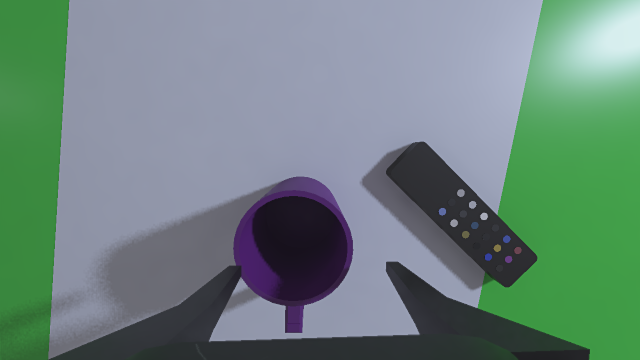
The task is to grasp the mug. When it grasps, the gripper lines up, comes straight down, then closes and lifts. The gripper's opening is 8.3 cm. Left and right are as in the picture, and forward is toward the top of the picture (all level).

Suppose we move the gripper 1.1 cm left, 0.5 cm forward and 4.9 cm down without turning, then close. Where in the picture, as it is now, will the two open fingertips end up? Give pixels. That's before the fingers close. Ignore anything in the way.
(243, 235) and (354, 233)

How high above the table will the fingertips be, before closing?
6.2 cm

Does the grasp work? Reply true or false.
true
